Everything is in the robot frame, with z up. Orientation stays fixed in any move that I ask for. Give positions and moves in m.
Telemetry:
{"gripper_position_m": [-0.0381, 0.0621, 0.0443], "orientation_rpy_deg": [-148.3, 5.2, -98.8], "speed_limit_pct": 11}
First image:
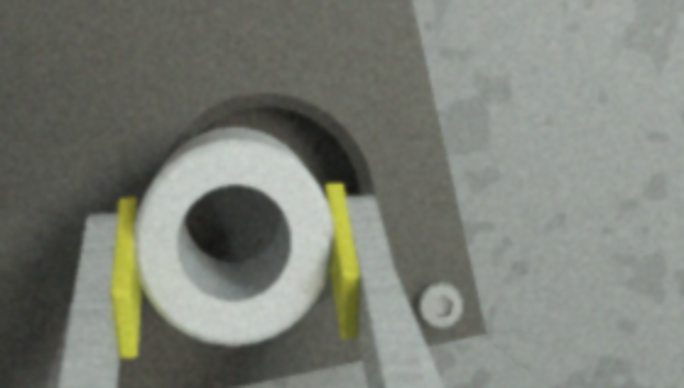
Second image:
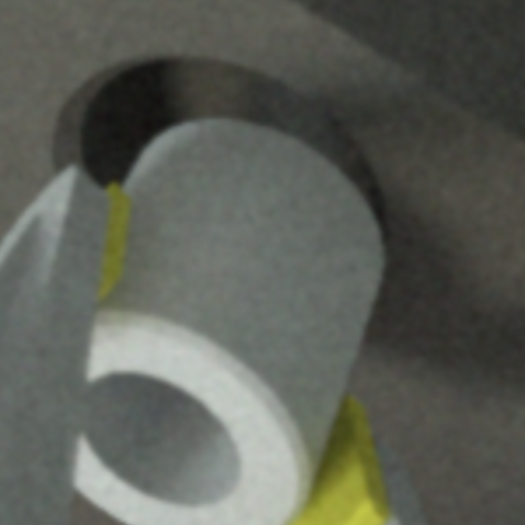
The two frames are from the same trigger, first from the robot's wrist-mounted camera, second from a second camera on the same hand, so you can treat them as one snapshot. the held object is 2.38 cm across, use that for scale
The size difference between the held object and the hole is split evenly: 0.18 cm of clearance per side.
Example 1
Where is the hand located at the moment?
[-0.0381, 0.0621, 0.0443]
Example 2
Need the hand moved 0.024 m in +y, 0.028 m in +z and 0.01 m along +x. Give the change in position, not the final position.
[0.0100, 0.0240, 0.0280]
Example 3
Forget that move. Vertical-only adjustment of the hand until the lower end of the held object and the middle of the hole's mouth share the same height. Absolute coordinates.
[-0.0381, 0.0621, 0.0431]
